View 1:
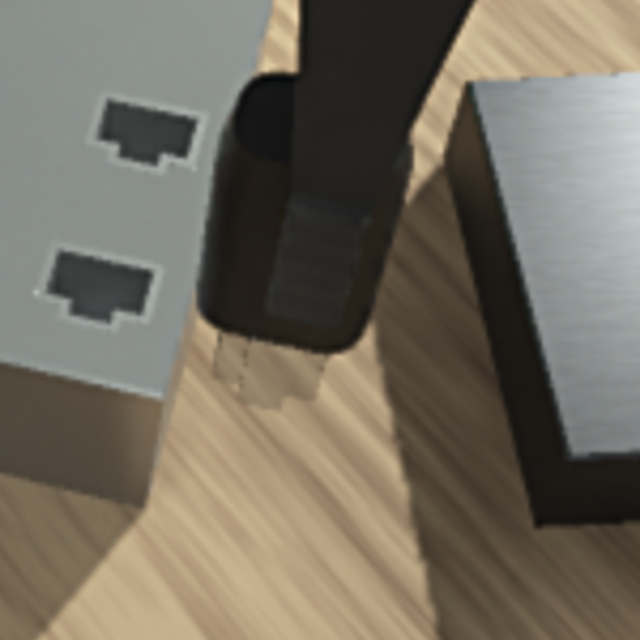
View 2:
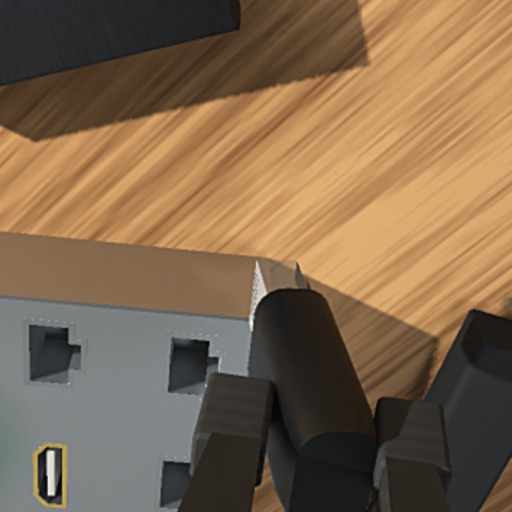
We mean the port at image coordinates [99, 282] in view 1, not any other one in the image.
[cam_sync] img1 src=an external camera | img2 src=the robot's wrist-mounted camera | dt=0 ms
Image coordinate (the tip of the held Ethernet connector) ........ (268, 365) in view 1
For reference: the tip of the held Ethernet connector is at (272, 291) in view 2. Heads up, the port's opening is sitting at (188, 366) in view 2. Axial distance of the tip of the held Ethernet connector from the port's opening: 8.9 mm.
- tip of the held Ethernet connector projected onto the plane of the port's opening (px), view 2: (271, 266)
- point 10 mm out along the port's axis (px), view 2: (185, 398)
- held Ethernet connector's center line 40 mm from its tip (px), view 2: (319, 442)

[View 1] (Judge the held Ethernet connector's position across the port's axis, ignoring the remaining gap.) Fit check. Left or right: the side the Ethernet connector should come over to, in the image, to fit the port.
Left

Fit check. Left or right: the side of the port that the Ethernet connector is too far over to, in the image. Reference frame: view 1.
Right

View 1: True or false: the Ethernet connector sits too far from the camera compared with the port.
False
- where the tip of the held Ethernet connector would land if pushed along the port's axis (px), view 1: (258, 409)

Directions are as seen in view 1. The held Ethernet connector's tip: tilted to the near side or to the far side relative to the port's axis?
far side
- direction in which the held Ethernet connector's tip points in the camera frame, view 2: [-0.17, -0.55, 0.82]
